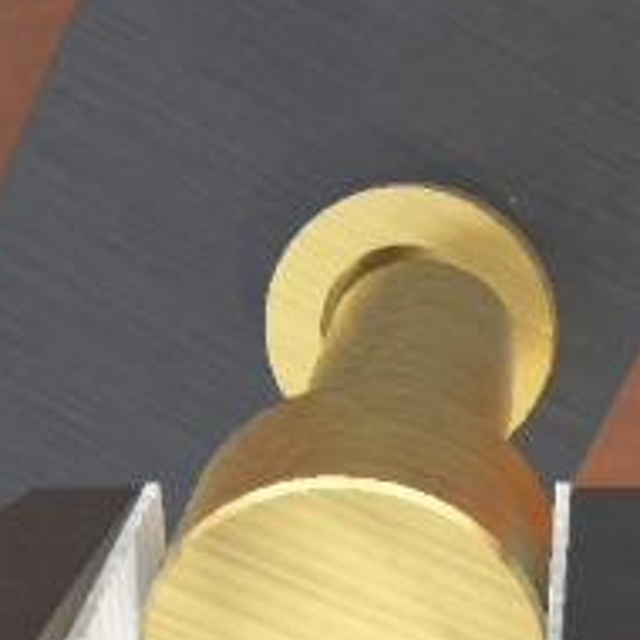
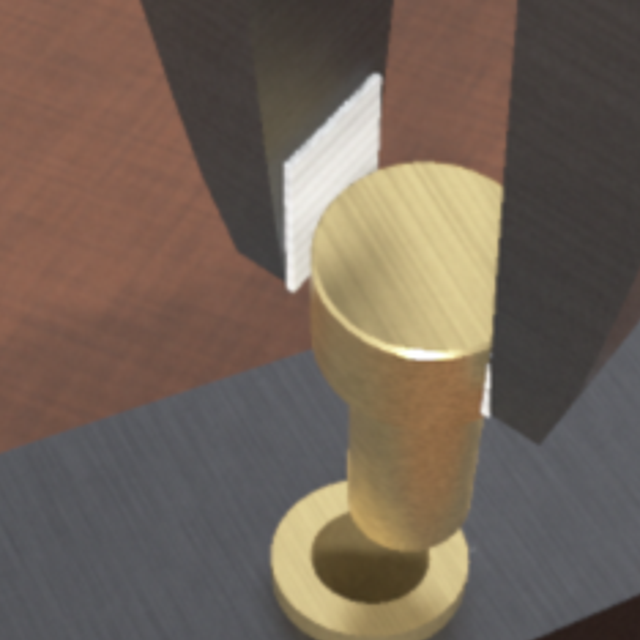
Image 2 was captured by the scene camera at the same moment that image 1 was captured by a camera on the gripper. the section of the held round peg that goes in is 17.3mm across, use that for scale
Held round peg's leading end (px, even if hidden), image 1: (425, 342)
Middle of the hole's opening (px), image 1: (407, 332)
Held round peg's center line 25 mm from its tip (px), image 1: (398, 451)
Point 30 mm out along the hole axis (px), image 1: (337, 397)
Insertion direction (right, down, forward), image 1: [0.10, -0.22, 0.97]
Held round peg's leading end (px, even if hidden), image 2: (408, 502)
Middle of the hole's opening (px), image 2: (370, 555)
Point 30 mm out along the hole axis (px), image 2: (379, 420)
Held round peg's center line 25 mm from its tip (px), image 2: (416, 412)
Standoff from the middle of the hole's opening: 14 mm
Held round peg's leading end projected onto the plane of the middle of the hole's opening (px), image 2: (403, 562)
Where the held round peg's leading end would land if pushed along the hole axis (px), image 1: (452, 314)
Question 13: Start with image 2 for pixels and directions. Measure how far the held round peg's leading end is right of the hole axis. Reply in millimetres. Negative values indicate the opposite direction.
5
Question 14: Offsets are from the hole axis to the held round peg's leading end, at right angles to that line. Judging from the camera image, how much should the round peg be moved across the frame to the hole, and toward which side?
5 mm toward the left
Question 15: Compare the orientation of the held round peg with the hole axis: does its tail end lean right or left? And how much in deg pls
0°
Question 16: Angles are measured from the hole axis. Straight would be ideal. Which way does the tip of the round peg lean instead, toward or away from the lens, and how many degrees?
Away from the lens, 11°
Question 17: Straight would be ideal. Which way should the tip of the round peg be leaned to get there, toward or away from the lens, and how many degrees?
Toward the lens, 11°
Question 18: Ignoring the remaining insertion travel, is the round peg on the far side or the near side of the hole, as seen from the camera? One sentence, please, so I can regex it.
It is on the near side.
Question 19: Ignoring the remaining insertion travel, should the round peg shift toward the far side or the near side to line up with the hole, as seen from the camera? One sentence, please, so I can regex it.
It should shift toward the far side.
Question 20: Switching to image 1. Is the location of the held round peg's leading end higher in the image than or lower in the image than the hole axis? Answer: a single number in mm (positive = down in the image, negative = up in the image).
-2
